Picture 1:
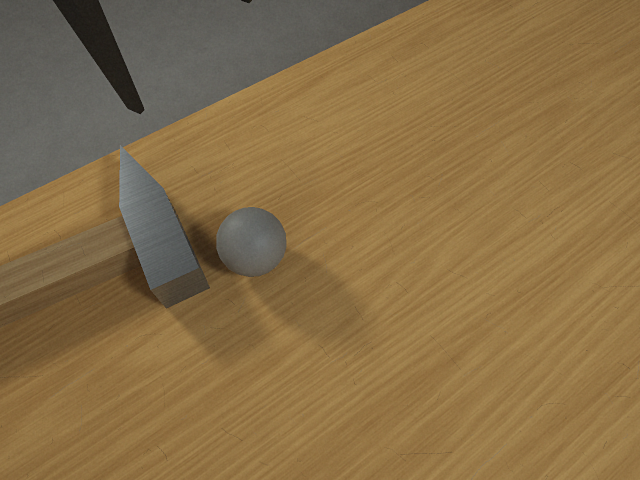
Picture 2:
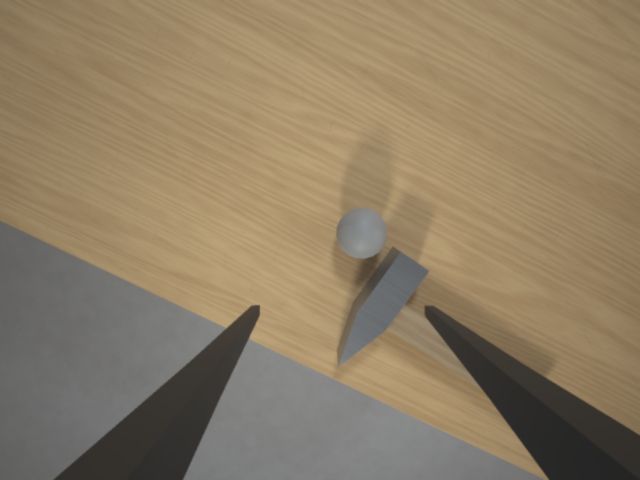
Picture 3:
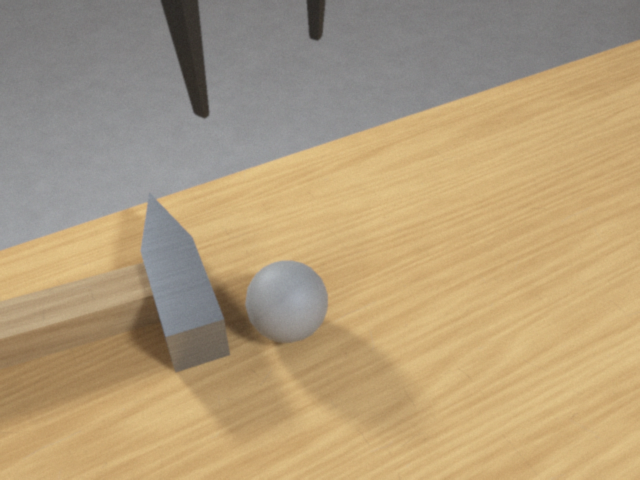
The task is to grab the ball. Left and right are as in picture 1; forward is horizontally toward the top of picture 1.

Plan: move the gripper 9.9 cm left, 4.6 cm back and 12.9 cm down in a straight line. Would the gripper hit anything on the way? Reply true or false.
true
